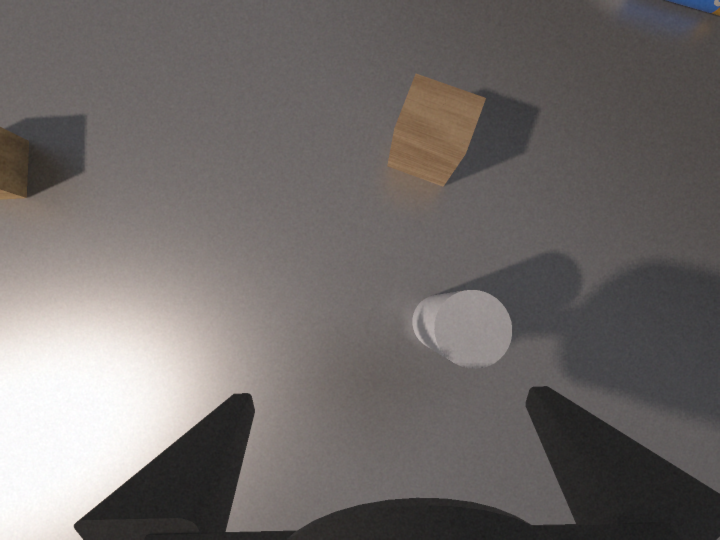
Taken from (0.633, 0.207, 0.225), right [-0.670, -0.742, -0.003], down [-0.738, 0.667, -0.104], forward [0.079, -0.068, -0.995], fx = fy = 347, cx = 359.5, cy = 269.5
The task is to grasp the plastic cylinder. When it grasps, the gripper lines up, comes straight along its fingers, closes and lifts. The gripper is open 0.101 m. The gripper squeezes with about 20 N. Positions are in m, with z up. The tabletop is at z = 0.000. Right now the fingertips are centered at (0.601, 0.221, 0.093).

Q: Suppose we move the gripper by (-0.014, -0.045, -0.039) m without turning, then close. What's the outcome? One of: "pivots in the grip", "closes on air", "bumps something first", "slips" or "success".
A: success
